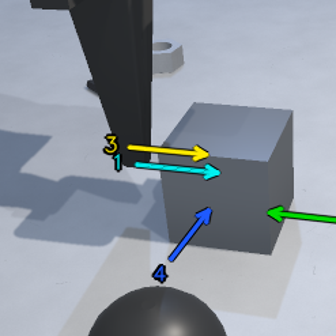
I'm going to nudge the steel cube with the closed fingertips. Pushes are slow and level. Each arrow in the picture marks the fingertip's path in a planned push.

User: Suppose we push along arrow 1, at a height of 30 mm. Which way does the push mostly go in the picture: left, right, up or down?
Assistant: right

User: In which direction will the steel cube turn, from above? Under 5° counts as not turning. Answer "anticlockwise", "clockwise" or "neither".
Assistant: neither
